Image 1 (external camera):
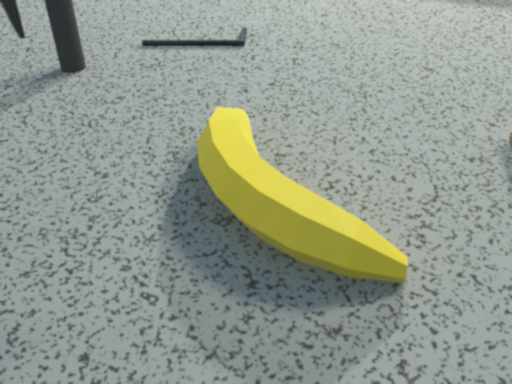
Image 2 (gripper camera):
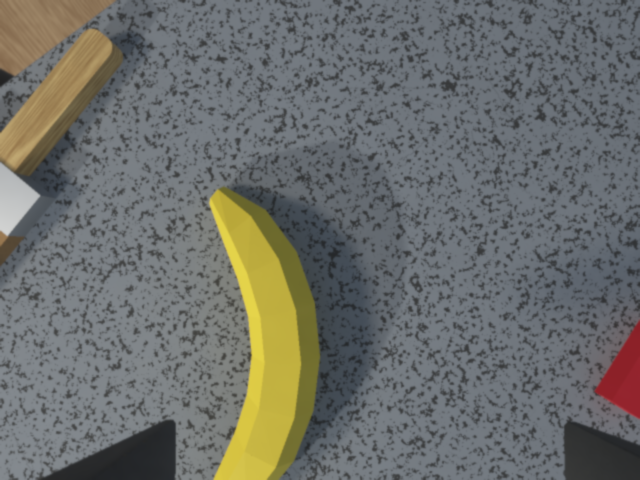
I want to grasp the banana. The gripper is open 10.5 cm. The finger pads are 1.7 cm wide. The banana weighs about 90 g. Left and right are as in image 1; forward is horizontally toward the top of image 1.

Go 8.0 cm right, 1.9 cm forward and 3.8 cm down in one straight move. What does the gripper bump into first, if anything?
Nothing
